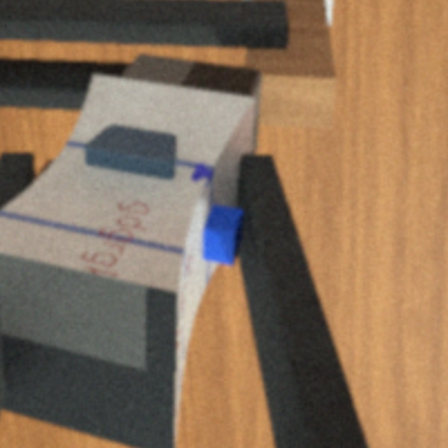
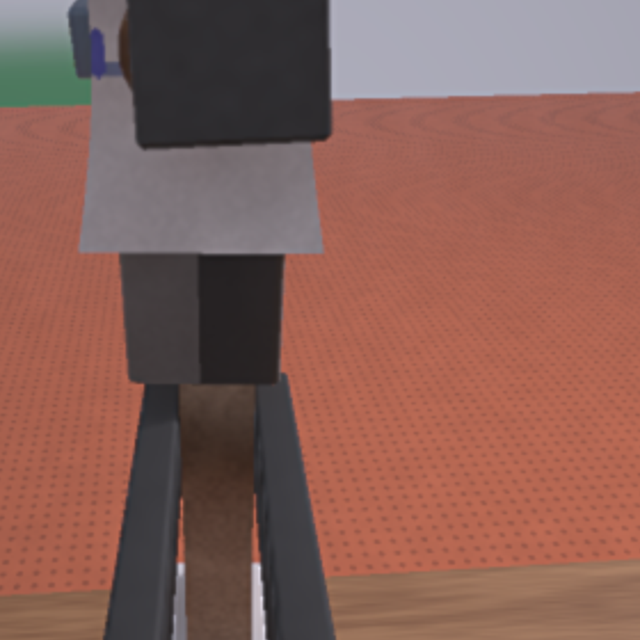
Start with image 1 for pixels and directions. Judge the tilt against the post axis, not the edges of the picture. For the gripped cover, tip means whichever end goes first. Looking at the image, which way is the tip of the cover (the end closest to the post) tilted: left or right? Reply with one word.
right

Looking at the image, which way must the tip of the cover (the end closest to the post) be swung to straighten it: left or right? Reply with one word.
left

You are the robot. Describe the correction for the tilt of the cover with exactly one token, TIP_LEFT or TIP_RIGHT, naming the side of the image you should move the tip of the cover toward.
TIP_LEFT

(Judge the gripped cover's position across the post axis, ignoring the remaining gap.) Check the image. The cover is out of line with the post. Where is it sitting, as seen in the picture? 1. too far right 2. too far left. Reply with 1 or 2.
2

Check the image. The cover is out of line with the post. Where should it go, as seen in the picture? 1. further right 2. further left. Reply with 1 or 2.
1
